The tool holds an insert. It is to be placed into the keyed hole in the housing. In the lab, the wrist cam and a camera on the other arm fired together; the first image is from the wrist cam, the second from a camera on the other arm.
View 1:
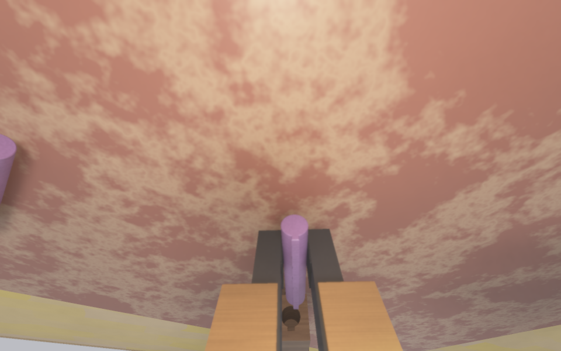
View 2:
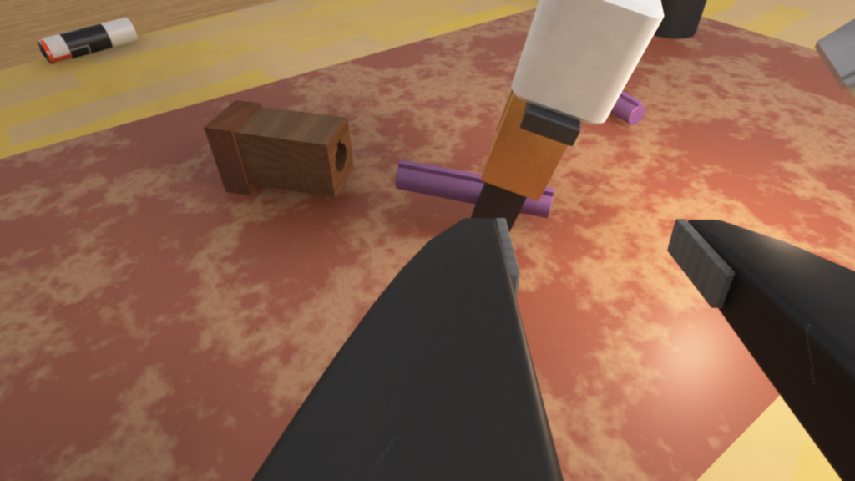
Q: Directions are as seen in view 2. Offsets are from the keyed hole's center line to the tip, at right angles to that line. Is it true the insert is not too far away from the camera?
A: Yes
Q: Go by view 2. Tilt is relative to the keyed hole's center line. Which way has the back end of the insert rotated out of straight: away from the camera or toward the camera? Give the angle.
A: Away from the camera, 2°
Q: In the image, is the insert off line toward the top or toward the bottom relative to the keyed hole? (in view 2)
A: Toward the bottom
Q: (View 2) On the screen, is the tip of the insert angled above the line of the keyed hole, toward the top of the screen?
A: Yes
